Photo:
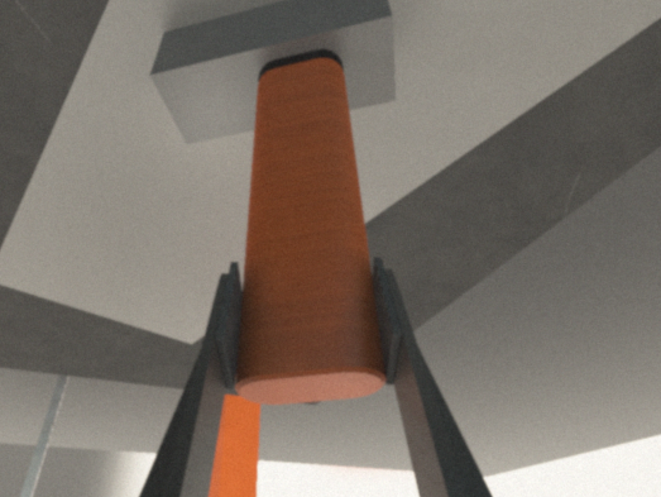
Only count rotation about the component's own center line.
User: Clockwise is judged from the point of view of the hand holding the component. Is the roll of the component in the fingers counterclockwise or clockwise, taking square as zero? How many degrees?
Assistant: Counterclockwise, 11°
